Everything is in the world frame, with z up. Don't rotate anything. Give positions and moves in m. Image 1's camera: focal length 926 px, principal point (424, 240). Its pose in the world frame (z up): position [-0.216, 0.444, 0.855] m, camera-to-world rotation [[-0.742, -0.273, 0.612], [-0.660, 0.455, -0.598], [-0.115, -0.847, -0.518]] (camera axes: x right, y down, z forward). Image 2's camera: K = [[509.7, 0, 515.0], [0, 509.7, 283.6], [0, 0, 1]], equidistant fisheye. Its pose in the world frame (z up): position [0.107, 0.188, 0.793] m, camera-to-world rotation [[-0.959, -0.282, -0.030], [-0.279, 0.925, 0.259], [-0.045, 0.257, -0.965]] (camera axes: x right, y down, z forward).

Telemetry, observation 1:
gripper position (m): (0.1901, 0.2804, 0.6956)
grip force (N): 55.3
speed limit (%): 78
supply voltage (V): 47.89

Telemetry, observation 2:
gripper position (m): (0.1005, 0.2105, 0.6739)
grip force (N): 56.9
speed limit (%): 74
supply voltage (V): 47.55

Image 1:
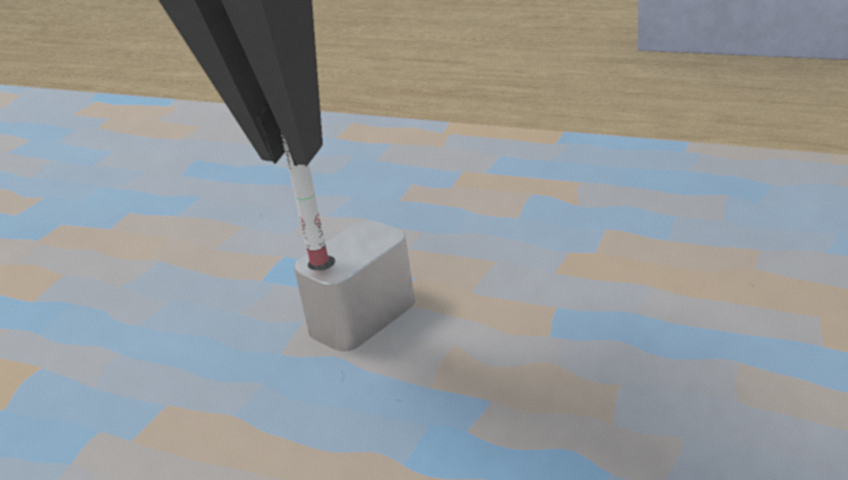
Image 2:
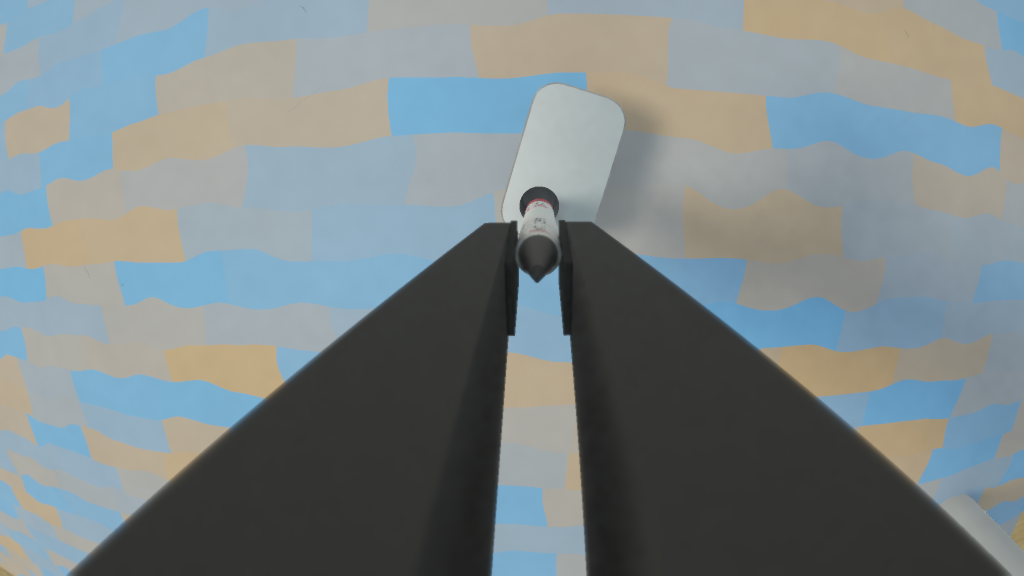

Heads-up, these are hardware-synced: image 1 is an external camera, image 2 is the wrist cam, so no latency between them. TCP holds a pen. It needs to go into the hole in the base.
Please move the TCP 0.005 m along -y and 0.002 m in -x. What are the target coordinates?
(0.0985, 0.2055, 0.6739)
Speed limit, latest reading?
74%
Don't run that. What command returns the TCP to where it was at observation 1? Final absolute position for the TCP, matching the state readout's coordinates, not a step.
(0.1901, 0.2804, 0.6956)
